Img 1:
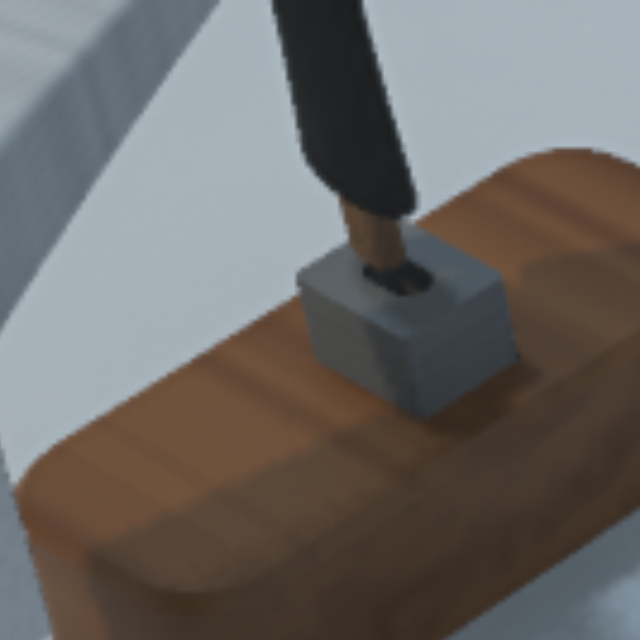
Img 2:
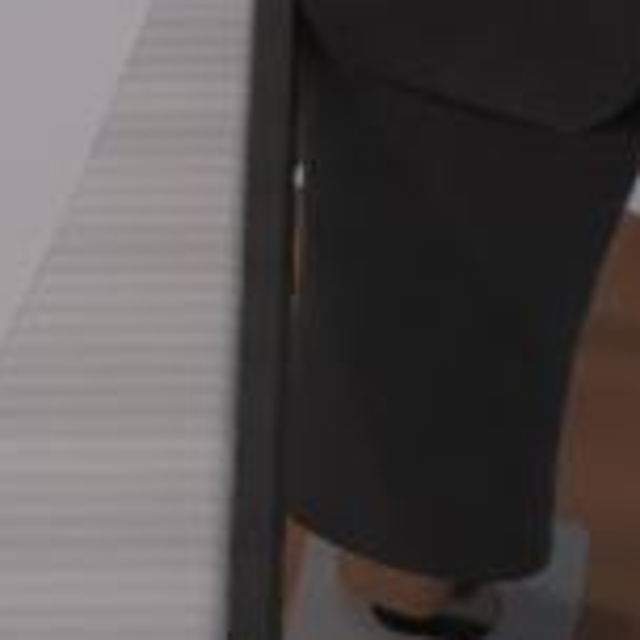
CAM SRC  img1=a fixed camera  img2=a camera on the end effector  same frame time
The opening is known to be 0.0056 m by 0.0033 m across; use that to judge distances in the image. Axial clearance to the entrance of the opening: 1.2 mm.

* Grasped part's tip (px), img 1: x=378, y=250
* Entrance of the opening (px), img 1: x=398, y=275
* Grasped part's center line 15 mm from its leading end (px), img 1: x=335, y=77
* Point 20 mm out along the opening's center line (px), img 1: x=340, y=28
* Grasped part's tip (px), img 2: x=394, y=580
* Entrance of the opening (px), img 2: x=436, y=602
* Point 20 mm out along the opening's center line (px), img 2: x=449, y=357
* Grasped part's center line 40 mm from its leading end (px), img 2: x=477, y=65
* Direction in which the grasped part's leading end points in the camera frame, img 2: [-0.10, 0.51, 0.85]
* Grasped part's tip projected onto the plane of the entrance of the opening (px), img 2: x=393, y=593
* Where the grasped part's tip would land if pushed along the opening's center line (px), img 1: x=382, y=264
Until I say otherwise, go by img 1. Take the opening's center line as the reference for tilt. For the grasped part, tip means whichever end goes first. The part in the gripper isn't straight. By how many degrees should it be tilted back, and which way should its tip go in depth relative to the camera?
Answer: 4.6°, tip toward the camera
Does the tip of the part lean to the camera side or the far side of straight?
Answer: It leans to the far side, by 4.6°.
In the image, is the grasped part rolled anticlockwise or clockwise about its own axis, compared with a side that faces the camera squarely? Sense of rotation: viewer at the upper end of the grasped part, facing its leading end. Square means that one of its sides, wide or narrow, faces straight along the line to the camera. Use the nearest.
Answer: Anticlockwise
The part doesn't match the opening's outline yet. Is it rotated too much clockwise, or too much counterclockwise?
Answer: It's rotated too much clockwise.
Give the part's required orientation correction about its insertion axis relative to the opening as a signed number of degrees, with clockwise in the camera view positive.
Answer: -8.0°
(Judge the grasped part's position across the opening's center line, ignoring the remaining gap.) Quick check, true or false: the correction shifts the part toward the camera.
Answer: True
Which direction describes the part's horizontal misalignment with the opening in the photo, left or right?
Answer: Left
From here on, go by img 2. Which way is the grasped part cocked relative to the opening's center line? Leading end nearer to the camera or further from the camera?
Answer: Further
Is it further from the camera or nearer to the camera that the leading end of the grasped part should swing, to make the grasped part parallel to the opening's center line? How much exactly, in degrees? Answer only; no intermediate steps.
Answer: Nearer, 3.5°
